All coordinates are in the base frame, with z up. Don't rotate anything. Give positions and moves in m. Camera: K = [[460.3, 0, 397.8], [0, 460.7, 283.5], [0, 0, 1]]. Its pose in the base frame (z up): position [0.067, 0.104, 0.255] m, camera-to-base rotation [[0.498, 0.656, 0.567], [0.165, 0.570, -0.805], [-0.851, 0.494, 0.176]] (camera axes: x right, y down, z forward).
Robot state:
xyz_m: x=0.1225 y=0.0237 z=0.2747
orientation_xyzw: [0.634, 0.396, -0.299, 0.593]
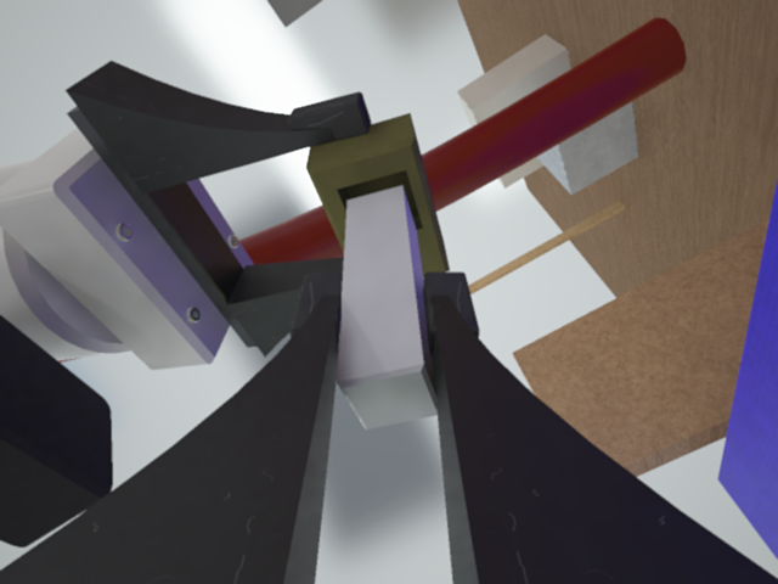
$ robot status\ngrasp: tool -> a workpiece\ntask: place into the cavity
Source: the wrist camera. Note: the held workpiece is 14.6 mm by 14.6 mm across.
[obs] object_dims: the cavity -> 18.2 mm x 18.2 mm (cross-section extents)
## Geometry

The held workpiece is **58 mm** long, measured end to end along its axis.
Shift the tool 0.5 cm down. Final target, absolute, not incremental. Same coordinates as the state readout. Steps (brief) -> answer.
Now at x=0.1225 y=0.0237 z=0.2747
Move by x=0.0000 y=0.0000 z=-0.0050
x: 0.1225 + 0.0000 = 0.1225
y: 0.0237 + 0.0000 = 0.0237
z: 0.2747 - 0.0050 = 0.2697
So: x=0.1225 y=0.0237 z=0.2697
